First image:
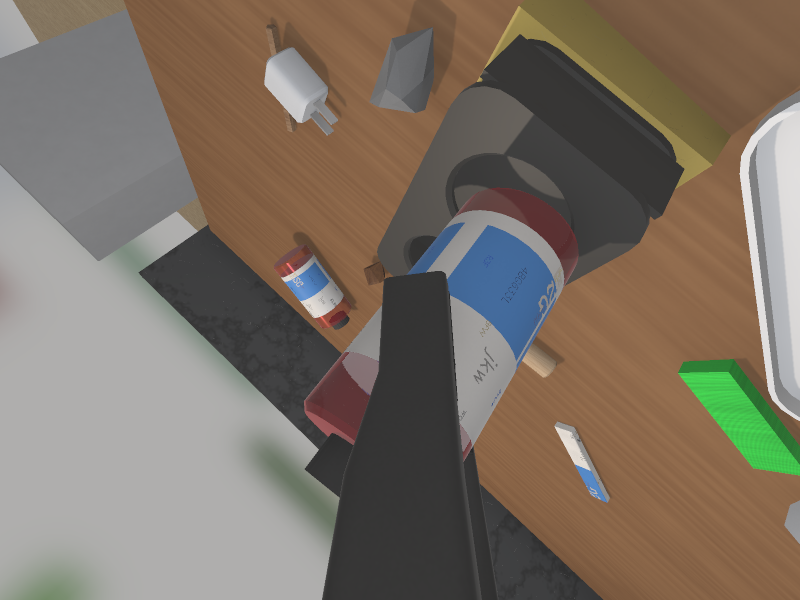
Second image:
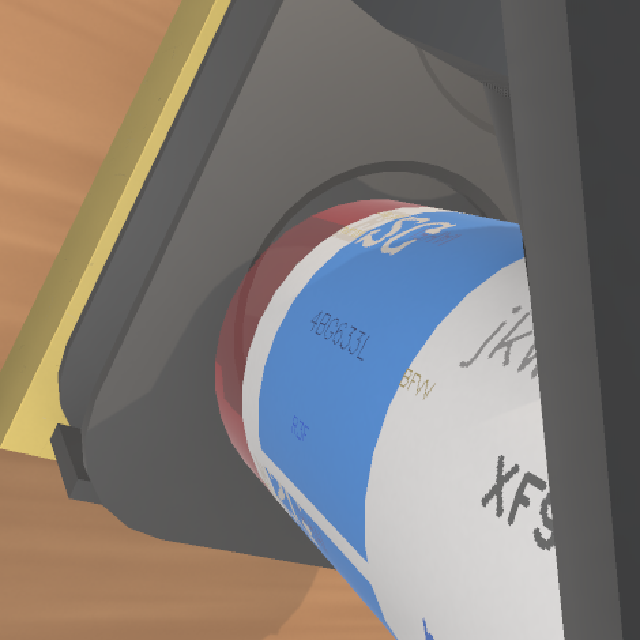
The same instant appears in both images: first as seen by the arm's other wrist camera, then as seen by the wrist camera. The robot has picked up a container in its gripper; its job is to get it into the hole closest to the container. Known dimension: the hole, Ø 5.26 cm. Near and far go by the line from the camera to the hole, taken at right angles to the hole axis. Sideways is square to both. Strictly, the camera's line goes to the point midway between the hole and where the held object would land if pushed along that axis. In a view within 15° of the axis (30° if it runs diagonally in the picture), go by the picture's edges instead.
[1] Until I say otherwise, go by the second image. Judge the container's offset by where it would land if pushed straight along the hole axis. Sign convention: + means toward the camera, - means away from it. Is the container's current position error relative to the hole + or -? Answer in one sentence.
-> The error is +.

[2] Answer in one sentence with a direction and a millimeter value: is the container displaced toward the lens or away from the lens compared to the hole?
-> It is displaced 8.0 mm toward the lens.

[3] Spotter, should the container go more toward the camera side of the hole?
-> No

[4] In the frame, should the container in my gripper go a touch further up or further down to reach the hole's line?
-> up

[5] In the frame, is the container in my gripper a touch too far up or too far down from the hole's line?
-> down
